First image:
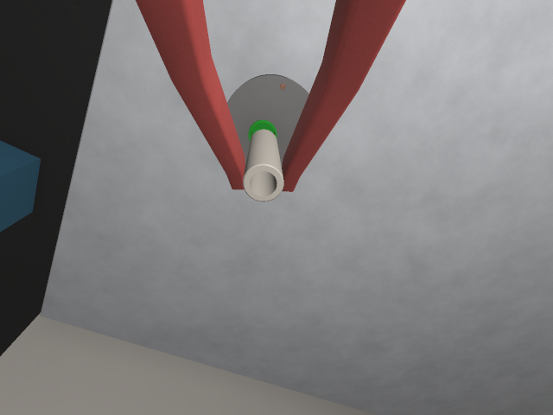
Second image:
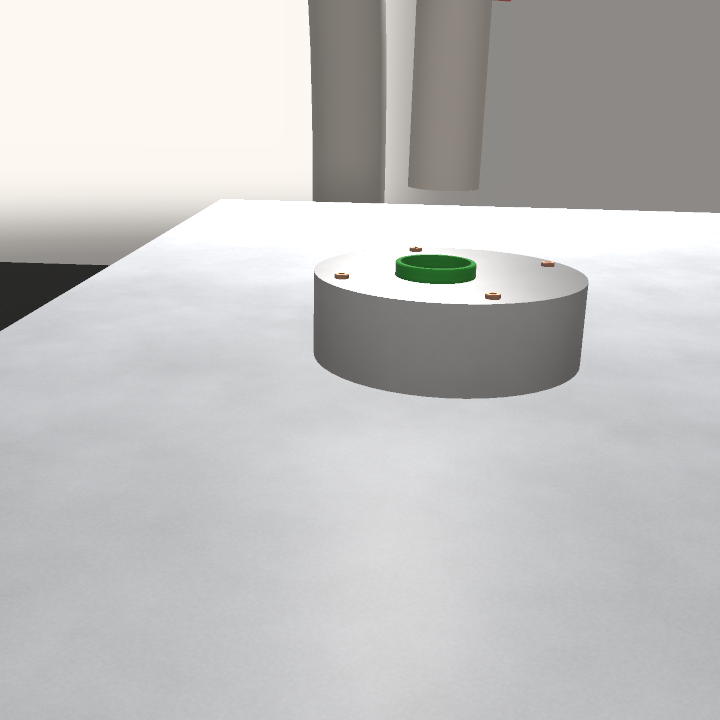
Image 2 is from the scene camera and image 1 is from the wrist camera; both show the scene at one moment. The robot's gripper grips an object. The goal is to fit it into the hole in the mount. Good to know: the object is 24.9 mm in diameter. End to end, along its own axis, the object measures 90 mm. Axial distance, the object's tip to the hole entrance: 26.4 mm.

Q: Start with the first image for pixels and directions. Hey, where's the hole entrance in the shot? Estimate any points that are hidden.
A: (262, 135)

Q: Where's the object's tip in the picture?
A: (263, 143)

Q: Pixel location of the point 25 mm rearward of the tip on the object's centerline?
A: (263, 151)

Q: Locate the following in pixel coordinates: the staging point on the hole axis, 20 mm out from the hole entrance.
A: (262, 141)

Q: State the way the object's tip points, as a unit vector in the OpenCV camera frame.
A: [-0.03, -0.50, 0.86]

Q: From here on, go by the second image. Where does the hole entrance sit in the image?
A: (435, 261)

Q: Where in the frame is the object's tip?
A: (443, 187)

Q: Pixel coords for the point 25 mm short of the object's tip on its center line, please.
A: (447, 113)

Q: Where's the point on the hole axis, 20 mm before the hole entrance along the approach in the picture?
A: (438, 205)

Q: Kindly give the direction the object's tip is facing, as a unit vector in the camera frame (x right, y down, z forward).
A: [-0.03, 0.95, 0.30]

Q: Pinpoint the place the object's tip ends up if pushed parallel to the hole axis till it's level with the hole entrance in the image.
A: (439, 261)

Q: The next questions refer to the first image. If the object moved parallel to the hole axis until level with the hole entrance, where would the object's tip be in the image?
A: (263, 136)

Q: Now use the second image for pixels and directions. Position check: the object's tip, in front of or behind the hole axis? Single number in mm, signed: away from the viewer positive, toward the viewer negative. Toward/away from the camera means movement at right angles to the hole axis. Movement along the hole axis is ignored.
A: 0.5

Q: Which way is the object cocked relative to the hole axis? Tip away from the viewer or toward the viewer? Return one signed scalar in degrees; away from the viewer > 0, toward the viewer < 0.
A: 0

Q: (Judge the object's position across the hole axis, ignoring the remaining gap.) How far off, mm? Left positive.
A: -1.3 mm

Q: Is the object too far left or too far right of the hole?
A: right
